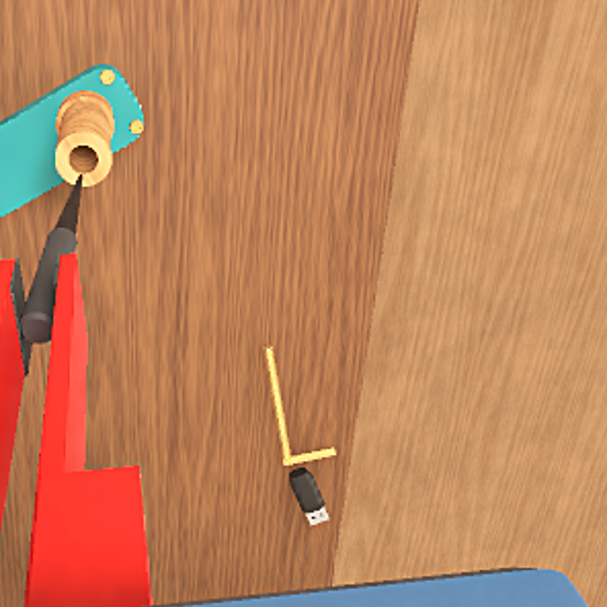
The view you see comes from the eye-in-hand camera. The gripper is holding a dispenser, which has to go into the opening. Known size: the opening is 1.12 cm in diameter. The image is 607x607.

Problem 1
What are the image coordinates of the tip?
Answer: (80, 176)
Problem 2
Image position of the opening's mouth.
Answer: (83, 159)
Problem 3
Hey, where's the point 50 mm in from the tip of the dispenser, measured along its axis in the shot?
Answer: (61, 242)
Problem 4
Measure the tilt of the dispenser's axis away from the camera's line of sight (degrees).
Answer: 22.5 degrees
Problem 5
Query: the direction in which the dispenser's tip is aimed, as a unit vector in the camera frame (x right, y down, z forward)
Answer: [0.02, -0.48, 0.88]
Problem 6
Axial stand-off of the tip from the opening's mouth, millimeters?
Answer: Can't tell exactly at this size: about 5 to 35 mm. A closer look would settle it.
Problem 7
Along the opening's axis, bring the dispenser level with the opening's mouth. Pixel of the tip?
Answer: (82, 150)
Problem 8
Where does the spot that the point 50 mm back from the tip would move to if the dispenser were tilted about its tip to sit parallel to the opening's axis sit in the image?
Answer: (77, 233)
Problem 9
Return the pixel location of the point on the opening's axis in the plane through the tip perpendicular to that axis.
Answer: (82, 186)
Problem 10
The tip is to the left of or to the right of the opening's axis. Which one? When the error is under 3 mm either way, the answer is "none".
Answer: none
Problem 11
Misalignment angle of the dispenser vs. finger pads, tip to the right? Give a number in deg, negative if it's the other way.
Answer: +5.4
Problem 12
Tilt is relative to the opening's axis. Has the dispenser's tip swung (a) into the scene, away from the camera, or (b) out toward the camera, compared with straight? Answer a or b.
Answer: b
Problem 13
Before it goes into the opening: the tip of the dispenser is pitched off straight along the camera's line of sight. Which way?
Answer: Toward the lens
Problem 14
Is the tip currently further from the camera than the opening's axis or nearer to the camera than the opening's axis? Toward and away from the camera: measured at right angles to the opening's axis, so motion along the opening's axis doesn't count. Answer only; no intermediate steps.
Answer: nearer
